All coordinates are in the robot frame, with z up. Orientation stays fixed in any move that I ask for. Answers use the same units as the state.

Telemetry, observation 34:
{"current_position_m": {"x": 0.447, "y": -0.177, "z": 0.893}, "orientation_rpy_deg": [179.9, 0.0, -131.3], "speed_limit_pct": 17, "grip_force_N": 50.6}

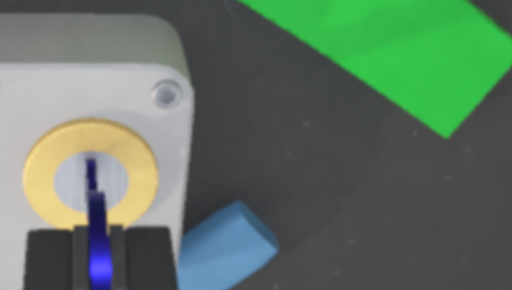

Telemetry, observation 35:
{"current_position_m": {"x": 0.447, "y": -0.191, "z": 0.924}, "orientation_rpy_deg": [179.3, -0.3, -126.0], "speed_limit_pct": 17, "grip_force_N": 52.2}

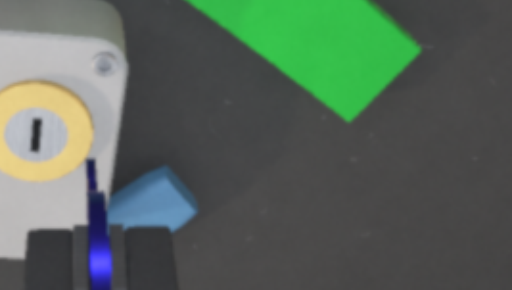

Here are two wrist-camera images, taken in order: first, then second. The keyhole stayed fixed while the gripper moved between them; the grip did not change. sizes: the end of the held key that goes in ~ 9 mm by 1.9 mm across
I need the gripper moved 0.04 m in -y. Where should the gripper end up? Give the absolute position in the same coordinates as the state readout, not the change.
{"x": 0.447, "y": -0.231, "z": 0.924}
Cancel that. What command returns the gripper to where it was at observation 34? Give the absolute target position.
{"x": 0.447, "y": -0.177, "z": 0.893}
